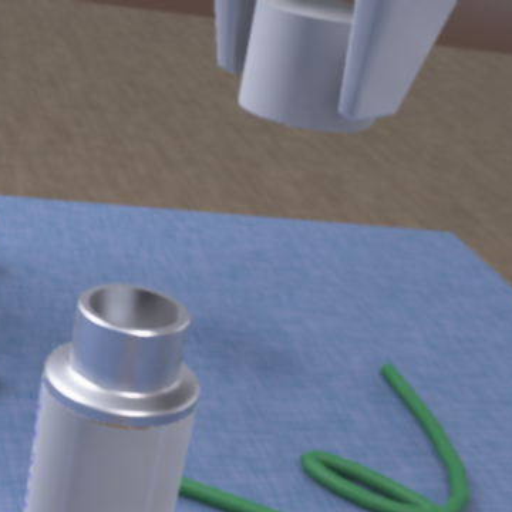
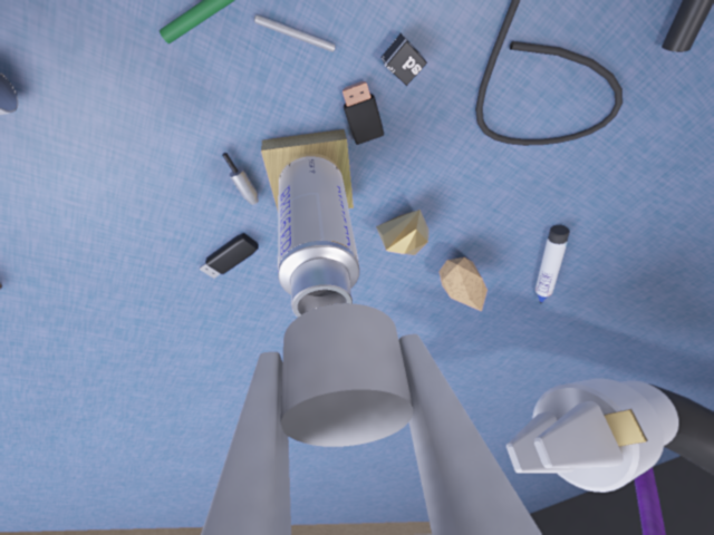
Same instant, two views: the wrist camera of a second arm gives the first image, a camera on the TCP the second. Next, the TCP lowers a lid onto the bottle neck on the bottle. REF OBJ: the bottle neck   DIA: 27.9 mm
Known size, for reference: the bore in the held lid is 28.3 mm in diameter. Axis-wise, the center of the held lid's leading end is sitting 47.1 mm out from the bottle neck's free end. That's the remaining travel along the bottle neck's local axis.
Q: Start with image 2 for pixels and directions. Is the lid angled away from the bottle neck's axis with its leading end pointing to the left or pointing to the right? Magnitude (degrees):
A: 2° right

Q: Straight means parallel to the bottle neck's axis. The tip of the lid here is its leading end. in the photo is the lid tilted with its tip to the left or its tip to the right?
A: right

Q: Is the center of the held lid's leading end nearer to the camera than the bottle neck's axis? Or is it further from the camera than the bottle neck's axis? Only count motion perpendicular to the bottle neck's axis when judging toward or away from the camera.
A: nearer

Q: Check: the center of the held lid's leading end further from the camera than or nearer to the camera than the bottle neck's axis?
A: nearer

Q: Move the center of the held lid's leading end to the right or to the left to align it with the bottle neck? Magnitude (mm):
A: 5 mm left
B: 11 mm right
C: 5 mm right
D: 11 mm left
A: A

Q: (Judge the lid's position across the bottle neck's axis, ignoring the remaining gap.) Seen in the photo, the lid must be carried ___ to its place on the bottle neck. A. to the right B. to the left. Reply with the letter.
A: B
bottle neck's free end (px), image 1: (134, 307)
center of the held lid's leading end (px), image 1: (304, 112)
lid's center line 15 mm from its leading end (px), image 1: (317, 50)
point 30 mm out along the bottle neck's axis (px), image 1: (155, 191)
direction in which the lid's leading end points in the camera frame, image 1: [-0.13, 0.87, 0.47]
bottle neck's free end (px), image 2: (322, 306)
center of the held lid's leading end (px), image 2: (340, 338)
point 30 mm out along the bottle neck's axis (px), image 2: (328, 364)
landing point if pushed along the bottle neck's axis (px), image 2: (327, 234)
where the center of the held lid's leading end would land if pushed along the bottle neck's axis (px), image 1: (263, 286)

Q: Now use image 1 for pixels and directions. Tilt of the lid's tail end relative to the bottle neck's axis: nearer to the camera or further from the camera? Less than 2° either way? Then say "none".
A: none
